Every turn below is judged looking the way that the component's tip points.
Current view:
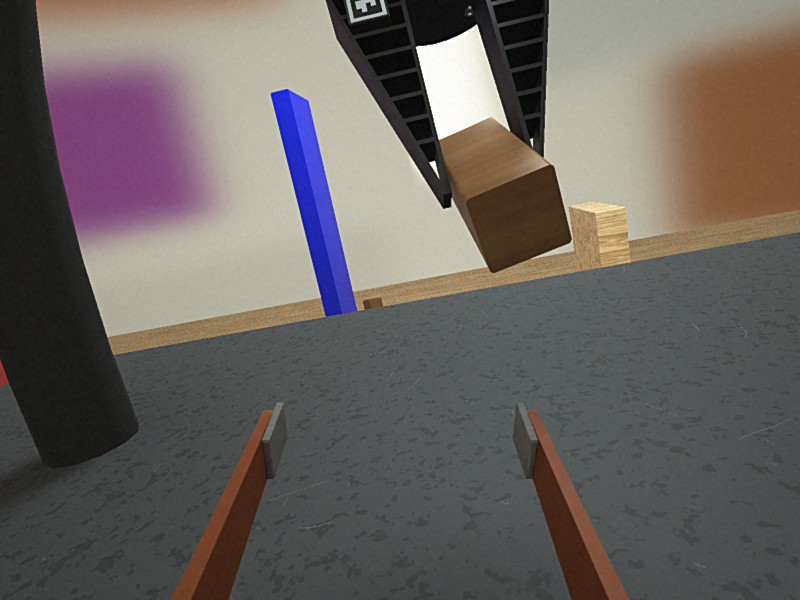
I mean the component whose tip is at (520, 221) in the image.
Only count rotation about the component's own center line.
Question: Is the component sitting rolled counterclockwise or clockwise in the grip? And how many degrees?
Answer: clockwise, 11 deg
